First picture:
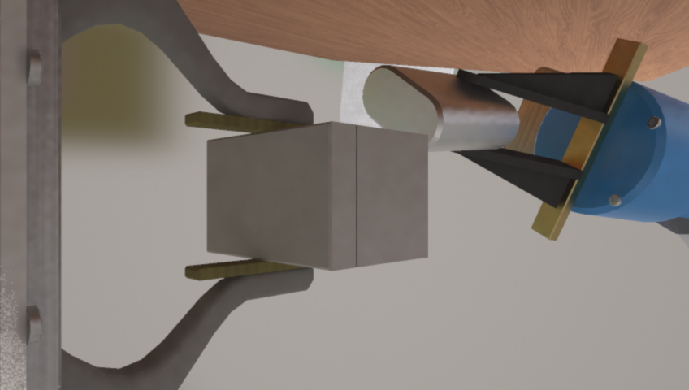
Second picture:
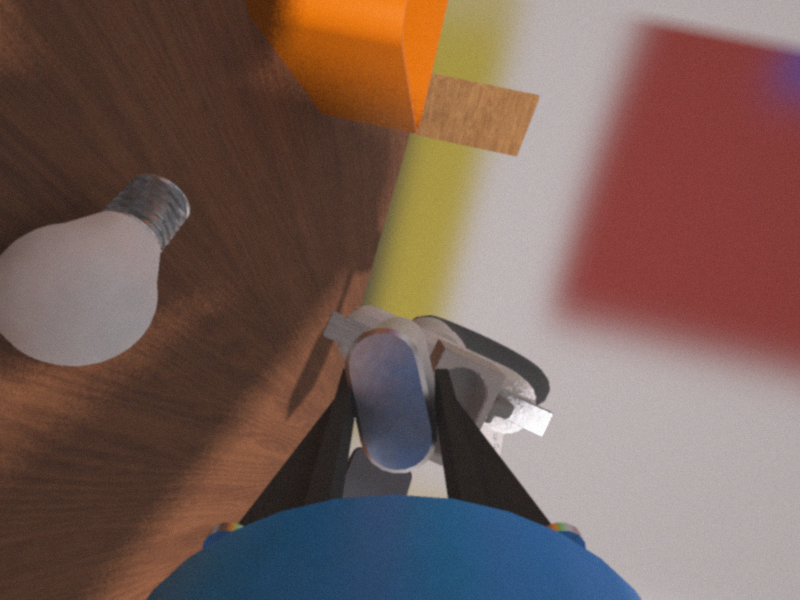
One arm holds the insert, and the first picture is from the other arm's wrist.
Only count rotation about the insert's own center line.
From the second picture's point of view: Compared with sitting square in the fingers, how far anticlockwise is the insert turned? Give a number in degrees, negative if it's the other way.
13
